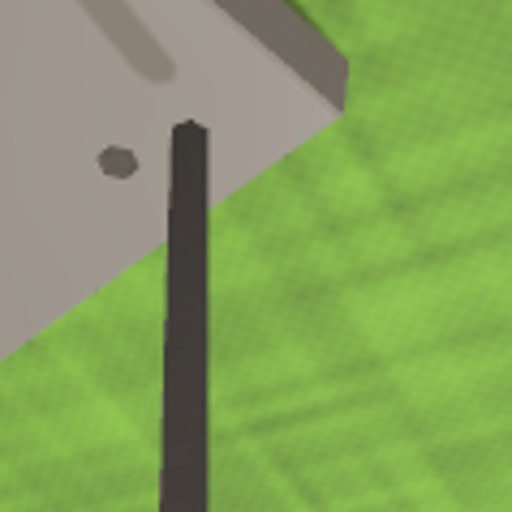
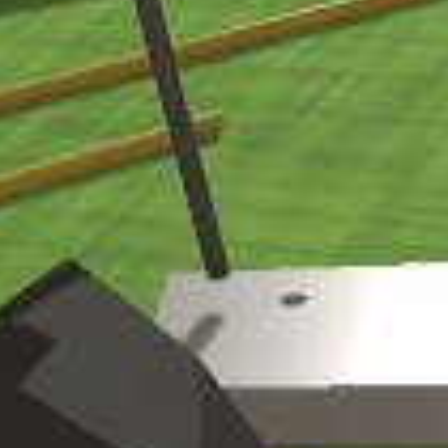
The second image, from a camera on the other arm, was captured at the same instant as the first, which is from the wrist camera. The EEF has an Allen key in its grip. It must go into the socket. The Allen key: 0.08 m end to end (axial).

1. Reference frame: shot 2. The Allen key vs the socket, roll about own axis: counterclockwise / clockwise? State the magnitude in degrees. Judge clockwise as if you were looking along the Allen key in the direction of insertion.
Unclear from this view: probably between 37° clockwise and 3° clockwise. I'd look again from closer, or from another side.
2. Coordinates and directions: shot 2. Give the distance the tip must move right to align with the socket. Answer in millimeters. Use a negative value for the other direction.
9.7
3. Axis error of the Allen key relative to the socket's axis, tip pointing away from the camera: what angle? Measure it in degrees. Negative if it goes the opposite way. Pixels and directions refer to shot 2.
-4
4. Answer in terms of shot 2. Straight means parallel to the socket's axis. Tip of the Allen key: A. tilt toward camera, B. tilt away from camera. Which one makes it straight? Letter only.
B
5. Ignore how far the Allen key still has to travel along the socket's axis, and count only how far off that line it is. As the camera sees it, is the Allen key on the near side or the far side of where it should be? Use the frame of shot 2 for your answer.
the far side
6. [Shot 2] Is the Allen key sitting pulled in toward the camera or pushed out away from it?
Pushed out away from the camera, 2.1 mm.
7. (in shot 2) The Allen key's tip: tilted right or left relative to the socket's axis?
Right
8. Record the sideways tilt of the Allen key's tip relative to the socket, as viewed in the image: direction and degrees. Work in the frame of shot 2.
Right, 8°
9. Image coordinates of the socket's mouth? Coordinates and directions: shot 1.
(118, 162)
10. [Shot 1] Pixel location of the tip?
(189, 135)
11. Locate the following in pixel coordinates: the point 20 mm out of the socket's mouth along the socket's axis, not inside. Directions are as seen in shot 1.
(74, 317)
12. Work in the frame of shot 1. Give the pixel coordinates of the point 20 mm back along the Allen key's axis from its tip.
(186, 285)
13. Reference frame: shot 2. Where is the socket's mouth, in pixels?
(293, 300)
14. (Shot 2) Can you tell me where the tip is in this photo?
(219, 276)
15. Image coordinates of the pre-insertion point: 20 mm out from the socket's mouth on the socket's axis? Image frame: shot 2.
(282, 167)
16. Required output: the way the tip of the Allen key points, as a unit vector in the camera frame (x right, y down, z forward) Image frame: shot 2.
[0.28, 0.85, 0.45]
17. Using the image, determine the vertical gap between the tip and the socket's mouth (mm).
3.8
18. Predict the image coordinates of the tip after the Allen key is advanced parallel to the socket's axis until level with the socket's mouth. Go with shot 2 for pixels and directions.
(222, 300)
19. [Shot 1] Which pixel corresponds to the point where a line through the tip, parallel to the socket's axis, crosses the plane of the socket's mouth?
(195, 109)
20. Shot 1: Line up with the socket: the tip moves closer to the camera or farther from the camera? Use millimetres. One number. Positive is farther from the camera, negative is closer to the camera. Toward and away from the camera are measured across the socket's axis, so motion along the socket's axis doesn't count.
8.3
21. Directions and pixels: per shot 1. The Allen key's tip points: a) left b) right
a
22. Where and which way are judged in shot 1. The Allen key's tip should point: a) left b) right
b
